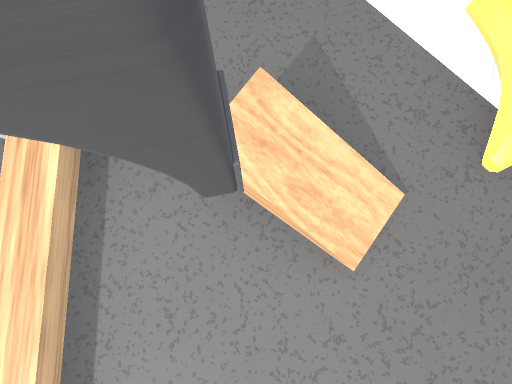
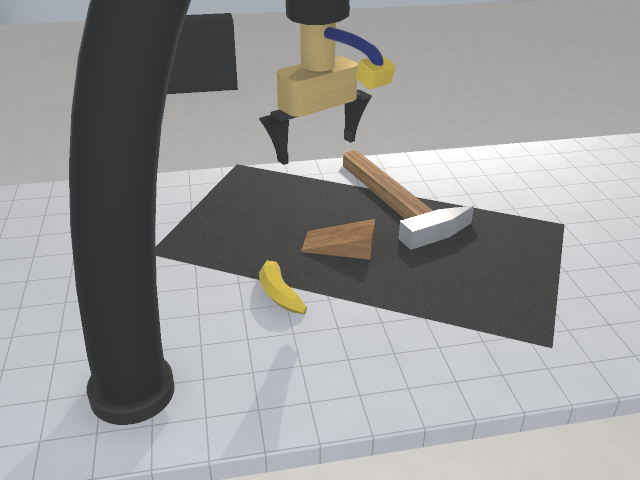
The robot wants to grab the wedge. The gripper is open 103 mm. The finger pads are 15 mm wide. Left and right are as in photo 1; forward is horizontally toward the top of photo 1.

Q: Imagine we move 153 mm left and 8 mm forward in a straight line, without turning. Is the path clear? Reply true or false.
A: true
